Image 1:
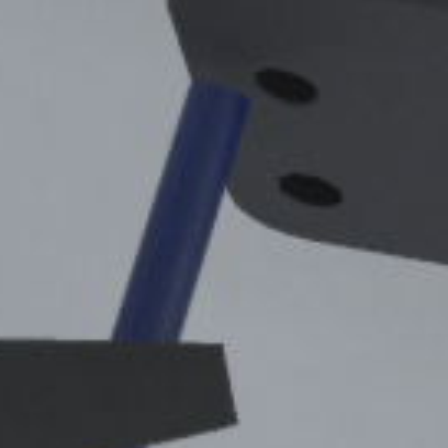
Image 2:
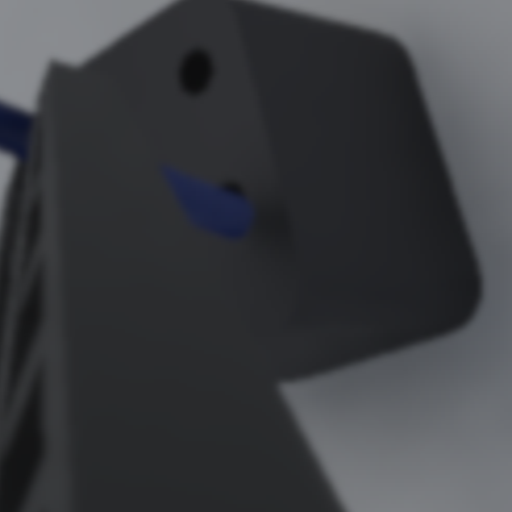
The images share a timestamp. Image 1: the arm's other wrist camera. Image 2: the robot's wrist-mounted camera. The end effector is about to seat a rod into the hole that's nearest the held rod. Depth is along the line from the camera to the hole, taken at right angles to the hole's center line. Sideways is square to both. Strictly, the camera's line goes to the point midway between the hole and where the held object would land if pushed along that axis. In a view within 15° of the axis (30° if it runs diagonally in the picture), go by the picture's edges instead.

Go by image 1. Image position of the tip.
(220, 94)
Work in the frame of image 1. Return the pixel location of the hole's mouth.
(285, 89)
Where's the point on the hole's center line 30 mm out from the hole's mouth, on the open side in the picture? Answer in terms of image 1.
(168, 421)
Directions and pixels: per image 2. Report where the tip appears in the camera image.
(237, 218)
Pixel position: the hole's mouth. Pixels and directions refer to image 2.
(227, 204)
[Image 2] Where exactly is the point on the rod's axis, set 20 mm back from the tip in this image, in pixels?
(100, 165)
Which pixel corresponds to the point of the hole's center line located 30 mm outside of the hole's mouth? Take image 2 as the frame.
(24, 186)
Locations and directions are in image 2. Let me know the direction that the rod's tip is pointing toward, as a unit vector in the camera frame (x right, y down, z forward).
[0.79, 0.34, 0.52]
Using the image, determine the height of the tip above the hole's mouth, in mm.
3.5
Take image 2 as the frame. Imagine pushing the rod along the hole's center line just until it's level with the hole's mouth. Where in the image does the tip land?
(257, 220)
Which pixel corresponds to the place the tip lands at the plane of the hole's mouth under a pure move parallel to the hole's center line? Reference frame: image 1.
(233, 59)
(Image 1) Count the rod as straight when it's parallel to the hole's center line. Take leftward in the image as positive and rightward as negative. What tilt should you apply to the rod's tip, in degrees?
-3.0°
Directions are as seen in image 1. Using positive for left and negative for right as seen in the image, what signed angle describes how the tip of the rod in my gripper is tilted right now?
3.0°
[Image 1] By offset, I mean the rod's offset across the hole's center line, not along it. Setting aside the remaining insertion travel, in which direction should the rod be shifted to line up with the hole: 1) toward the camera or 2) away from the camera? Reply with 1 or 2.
2
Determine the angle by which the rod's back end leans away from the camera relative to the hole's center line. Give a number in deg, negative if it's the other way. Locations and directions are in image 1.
12.8
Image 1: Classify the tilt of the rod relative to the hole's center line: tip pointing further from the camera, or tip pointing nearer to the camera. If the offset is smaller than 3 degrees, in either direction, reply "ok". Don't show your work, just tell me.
nearer
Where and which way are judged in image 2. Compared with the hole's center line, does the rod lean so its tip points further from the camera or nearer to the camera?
nearer
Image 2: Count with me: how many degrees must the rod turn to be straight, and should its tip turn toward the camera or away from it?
4.3 degrees, away from the camera.
